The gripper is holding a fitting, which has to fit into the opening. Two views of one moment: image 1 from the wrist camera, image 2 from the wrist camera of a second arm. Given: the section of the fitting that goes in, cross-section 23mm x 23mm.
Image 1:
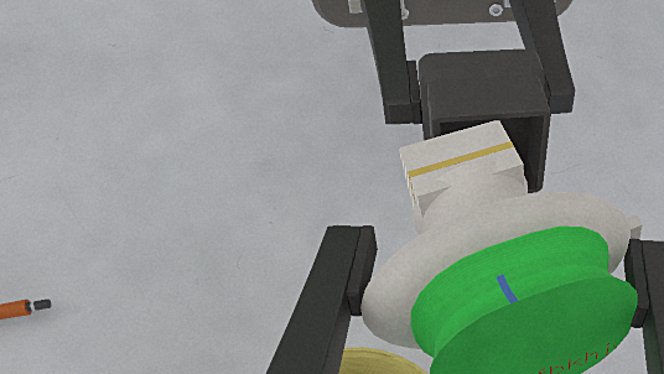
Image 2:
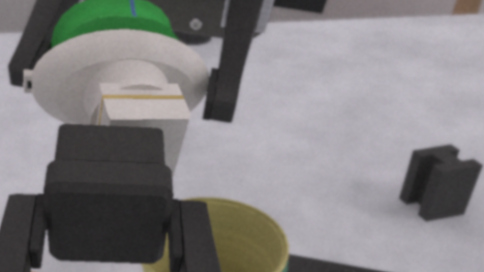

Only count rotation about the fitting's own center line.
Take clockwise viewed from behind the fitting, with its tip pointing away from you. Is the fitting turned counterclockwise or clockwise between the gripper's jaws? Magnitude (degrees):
counterclockwise, 5 degrees
